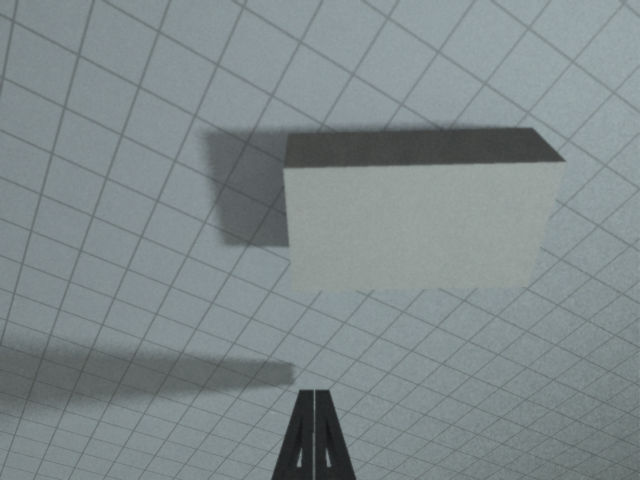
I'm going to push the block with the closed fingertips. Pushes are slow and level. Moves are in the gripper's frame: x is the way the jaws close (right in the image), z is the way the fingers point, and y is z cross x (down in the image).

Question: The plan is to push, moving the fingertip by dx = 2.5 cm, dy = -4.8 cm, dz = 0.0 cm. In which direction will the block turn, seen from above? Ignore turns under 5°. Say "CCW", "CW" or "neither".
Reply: CCW

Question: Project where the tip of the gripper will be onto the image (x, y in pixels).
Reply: (454, 237)
